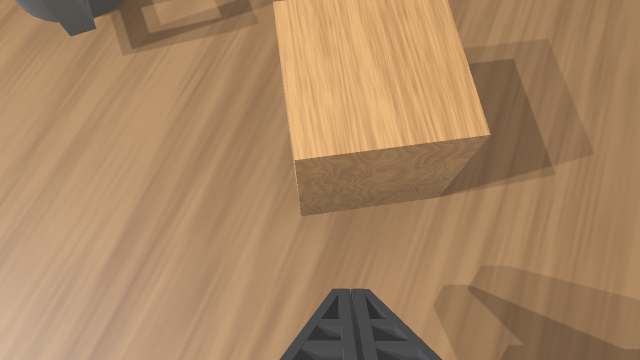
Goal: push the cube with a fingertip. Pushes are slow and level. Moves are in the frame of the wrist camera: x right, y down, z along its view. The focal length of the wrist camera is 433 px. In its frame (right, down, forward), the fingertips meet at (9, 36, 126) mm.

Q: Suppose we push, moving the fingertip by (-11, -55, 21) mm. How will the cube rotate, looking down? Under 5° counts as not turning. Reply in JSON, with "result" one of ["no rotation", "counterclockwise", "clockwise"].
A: {"result": "clockwise"}

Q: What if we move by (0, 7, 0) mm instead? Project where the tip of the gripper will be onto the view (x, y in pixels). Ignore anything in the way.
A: (350, 328)

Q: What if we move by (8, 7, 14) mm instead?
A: (372, 313)
